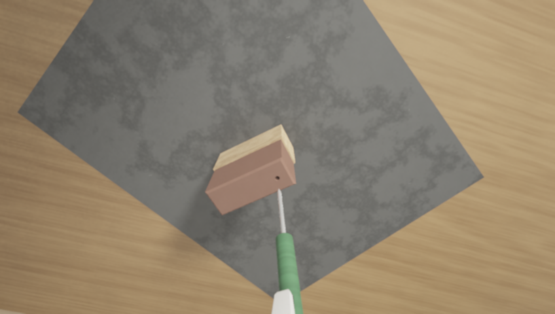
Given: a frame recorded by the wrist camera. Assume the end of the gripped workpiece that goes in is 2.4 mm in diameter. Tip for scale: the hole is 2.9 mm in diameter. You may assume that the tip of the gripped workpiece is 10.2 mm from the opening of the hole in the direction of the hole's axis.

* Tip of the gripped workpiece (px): (278, 188)
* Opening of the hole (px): (277, 178)
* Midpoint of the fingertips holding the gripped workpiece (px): (290, 305)
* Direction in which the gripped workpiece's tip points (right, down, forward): [-0.06, -0.53, 0.84]
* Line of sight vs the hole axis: 30 degrees
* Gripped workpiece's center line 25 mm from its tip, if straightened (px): (279, 213)
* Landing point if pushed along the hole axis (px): (278, 180)

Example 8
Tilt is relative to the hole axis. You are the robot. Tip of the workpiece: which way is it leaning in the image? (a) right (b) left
b

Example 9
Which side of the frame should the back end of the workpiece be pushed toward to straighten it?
Left

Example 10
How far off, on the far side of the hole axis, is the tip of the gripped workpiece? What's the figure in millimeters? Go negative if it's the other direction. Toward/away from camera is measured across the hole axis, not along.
2

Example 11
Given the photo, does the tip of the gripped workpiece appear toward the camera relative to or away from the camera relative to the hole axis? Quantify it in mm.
Away, 2 mm

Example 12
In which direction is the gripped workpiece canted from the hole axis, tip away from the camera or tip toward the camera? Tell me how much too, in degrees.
Toward, 7 degrees

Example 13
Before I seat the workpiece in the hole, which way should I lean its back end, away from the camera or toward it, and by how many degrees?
Toward the camera, by 7 degrees.
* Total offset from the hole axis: 2 mm
